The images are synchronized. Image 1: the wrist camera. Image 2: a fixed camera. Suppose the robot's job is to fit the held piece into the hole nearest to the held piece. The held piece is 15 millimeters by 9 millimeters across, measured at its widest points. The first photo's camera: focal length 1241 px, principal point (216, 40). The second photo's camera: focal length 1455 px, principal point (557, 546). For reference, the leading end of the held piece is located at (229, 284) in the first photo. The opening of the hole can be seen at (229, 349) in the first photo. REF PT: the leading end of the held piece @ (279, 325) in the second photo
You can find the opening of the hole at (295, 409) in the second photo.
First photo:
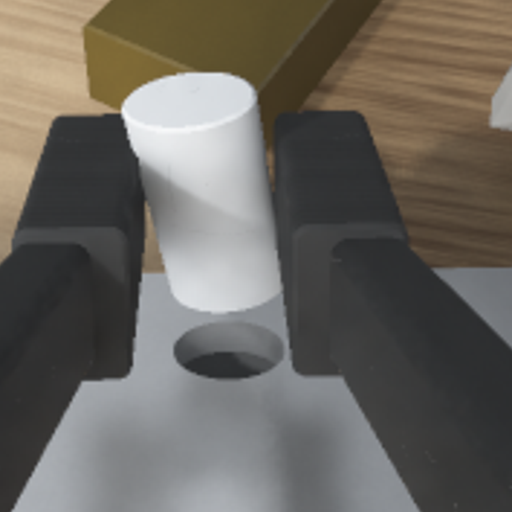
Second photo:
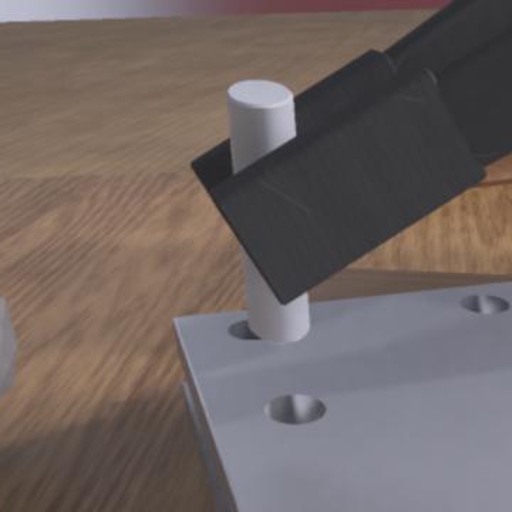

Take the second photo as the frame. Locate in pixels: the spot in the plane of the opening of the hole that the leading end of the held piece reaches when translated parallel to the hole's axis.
(288, 410)
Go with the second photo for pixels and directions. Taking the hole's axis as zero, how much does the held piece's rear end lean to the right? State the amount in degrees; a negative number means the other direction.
1.3
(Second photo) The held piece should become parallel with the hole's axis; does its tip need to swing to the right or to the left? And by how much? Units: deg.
Right, 1.3°
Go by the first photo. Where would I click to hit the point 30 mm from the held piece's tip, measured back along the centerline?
(194, 127)
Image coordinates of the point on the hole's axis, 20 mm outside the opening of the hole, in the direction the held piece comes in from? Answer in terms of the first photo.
(229, 259)
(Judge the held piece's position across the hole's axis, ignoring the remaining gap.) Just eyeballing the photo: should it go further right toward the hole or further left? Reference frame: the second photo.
It should go further right.
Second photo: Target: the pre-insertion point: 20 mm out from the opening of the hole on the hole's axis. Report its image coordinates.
(281, 281)
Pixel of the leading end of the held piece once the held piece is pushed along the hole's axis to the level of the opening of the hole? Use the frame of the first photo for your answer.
(229, 342)
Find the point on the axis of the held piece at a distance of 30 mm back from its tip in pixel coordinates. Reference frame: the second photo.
(261, 124)
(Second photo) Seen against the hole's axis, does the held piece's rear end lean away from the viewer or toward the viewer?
Toward
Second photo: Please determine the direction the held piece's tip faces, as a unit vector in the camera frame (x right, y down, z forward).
[-0.02, 0.86, 0.51]
